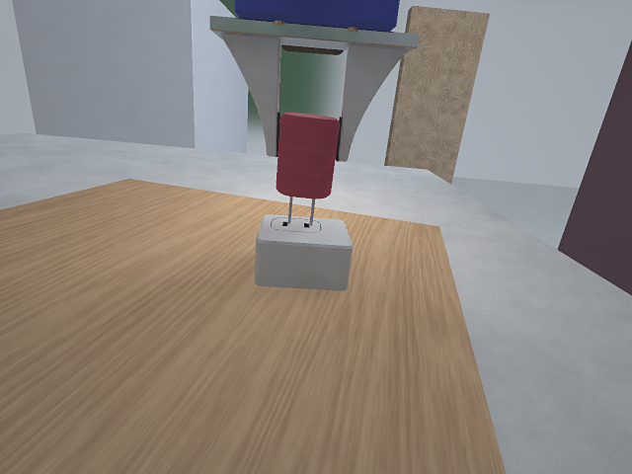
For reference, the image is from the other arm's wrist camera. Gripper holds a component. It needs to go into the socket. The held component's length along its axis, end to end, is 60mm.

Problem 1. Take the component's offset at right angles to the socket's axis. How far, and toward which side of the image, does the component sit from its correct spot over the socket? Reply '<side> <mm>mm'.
right 2mm
